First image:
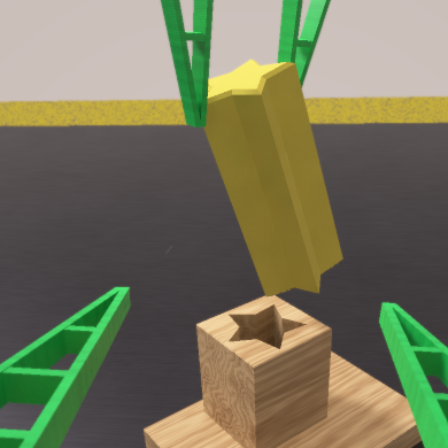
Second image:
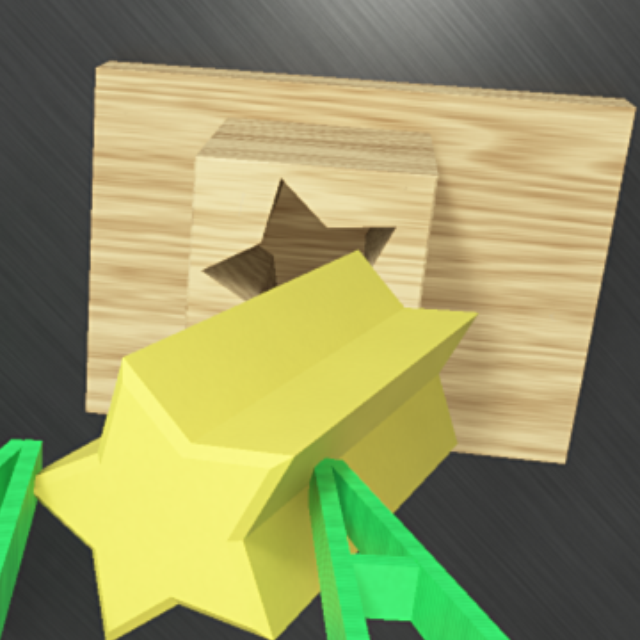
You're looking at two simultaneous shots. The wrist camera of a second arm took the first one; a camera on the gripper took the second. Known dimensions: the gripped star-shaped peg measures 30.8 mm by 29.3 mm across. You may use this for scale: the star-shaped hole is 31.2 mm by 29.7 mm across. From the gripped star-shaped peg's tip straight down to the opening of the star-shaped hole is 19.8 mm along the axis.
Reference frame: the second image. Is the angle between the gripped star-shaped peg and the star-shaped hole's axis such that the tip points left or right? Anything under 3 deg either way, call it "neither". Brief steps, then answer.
Tip at (380, 360)
50 mm back along its center line: (243, 458)
If it were straight, that would be at (377, 502)
The difference has a component of 138.6 px left
At about 9.14 px/mm, that's 138.6 / 9.14 = 15.2 mm
Its tail end leans asin(15.2 / 50) = 18° that way, so its tip points right
Final answer: Right
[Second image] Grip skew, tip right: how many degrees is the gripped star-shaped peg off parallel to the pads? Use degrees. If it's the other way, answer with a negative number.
25
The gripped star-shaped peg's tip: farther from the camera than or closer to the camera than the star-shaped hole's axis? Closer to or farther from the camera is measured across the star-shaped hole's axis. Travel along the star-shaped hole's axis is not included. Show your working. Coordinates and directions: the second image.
The second image: tip at (380, 360), star-shaped hole at (303, 280)
The first image: tip at (299, 273), star-shaped hole at (263, 326)
Let g be the gap along the axis, d the offset away from the second image's camera, and s the offset to the right in the second image
s ≈ 12.9 mm
In the second image it looks 8.7 mm out along the axis: 0.26 g + 0.96 d - 0.12 s = 8.7
In the first image it looks 18.7 mm out along the axis: 0.84 g - 0.43 d + 0.33 s = 18.7
Solving: g = 19.9 mm, d = 5.3 mm
Final answer: Farther
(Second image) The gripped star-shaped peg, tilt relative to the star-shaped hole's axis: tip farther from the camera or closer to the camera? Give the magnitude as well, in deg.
Farther, 3 deg
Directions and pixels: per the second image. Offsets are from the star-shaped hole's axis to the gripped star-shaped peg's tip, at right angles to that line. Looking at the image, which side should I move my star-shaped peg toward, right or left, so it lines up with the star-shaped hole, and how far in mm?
Left, 12.9 mm
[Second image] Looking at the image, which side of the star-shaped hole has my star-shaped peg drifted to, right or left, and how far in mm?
Right, 12.9 mm
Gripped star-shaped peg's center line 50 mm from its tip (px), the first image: (260, 148)
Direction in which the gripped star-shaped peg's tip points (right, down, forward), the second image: [0.45, -0.31, 0.84]
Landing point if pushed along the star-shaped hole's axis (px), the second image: (381, 321)
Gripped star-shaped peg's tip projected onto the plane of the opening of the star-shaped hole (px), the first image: (298, 320)
